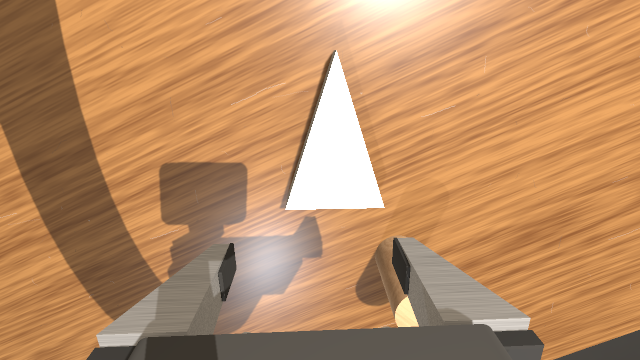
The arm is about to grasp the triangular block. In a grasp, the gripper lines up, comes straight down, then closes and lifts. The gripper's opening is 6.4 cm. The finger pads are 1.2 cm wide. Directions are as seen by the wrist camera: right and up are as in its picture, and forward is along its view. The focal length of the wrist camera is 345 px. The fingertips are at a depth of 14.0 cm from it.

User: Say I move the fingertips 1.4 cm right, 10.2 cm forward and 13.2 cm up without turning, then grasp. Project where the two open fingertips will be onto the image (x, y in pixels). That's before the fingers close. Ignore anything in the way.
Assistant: (291, 34) and (382, 33)

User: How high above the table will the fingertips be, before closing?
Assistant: 0.9 cm

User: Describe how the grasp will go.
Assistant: The fingers miss it, and close on air.
